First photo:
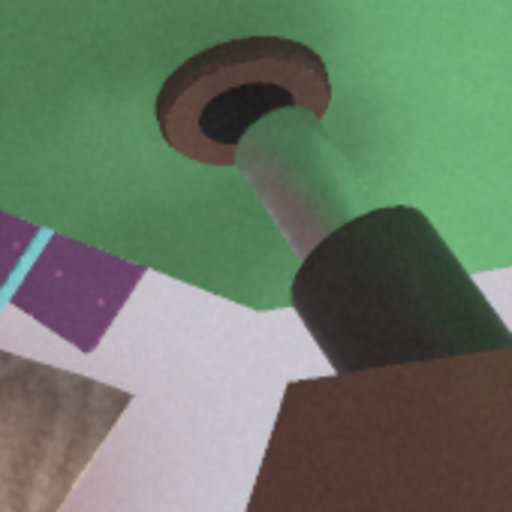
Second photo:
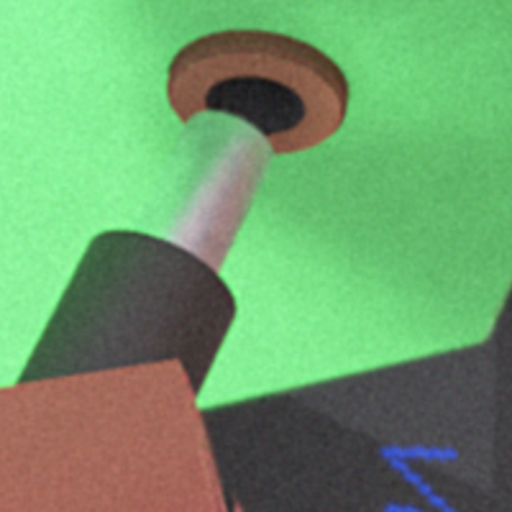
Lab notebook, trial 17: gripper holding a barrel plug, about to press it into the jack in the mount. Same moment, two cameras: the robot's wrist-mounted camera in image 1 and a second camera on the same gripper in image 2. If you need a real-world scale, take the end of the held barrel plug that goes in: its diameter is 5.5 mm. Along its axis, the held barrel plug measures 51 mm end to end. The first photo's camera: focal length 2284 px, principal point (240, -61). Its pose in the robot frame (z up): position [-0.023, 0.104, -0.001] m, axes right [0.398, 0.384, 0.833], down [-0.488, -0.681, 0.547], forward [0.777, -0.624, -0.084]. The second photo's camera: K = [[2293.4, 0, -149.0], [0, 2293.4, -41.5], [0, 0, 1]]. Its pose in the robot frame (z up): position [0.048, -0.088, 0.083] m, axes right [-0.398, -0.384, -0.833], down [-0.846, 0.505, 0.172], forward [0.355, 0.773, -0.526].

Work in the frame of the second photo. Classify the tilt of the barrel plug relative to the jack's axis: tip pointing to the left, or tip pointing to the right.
Right
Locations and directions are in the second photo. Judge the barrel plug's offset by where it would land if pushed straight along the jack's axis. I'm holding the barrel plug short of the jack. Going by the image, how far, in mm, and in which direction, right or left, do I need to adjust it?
0.9 mm, right
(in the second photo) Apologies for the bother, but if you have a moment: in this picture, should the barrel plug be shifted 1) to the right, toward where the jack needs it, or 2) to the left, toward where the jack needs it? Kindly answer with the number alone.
1
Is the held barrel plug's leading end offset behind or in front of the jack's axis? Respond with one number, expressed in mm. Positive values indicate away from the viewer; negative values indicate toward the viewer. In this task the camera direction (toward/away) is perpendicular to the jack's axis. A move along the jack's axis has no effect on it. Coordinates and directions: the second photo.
0.3
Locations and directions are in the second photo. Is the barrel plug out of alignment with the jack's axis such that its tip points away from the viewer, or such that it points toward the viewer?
Toward
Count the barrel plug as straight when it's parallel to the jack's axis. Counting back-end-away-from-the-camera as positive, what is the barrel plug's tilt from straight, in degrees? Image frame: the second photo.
2 degrees
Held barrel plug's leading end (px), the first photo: (269, 131)
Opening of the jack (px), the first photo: (247, 113)
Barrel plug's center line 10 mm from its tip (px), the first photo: (352, 251)
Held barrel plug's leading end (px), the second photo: (235, 131)
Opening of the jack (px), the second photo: (255, 105)
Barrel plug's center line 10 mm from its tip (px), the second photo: (167, 266)
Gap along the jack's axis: 1.9 mm
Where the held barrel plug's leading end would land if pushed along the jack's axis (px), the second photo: (238, 106)
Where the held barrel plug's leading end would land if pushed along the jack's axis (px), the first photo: (262, 106)
